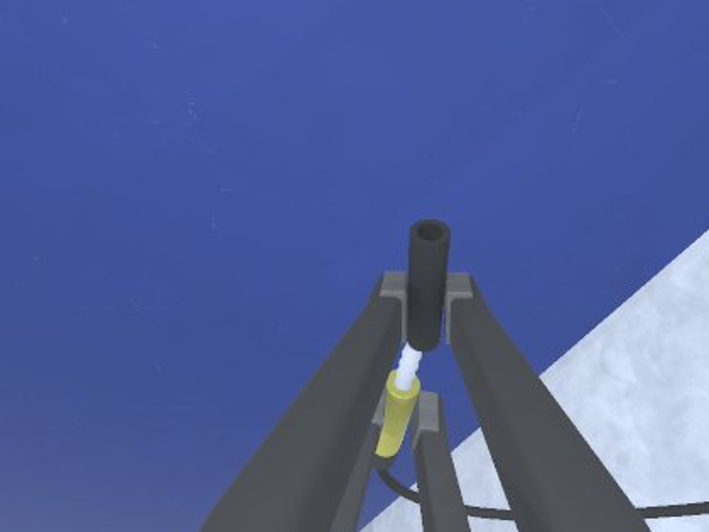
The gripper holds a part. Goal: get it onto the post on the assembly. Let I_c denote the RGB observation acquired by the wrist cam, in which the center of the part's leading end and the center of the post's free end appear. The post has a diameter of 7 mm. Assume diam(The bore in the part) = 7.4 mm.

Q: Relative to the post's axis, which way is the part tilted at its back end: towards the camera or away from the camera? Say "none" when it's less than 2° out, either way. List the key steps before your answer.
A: Leading end at [423, 338]
30 mm back along its center line: [427, 276]
If it were straight, that would be at [444, 272]
The difference has a component of 7.0 px towards the camera
At about 2.09 px/mm, that's 7.0 / 2.09 = 3.3 mm
Its back end leans asin(3.3 / 30) = 6° that way, so its leading end points away from the camera
So: Towards
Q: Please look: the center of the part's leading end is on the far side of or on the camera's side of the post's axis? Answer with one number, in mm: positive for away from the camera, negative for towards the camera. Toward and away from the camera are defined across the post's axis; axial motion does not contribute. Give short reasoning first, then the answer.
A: Leading end at [423, 338], post at [414, 344]
Gap along the axis ≈ 3.4 mm
Pushed straight on, it lands at [421, 345]
Its miss has a component of 1.7 px away from the camera
Scale that way ≈ 2.18 px/mm
Offset = 1.7 / 2.18 = 0.8 mm
So: 0.8
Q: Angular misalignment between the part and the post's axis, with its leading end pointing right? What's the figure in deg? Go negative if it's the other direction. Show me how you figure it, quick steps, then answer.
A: Leading end at [423, 338]
30 mm back along its center line: [427, 276]
If it were straight, that would be at [444, 272]
The difference has a component of 15.4 px left
At about 3.35 px/mm, that's 15.4 / 3.35 = 4.6 mm
Its back end leans asin(4.6 / 30) = 9° that way, so its leading end points right
So: 9
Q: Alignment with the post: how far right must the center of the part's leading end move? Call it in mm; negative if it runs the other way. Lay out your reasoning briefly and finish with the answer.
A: Leading end at [423, 338], post at [414, 344]
Gap along the axis ≈ 3.4 mm
Pushed straight on, it lands at [421, 345]
Its miss has a component of 6.4 px right
Scale that way ≈ 2.91 px/mm
Offset = 6.4 / 2.91 = 2.2 mm
So: -2.2
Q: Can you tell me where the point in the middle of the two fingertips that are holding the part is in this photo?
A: [426, 295]
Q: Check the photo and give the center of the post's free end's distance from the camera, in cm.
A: 16.2 cm
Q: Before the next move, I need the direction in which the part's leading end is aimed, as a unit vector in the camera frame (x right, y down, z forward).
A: [-0.02, 0.74, 0.67]
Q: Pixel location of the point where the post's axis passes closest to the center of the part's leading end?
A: [416, 338]
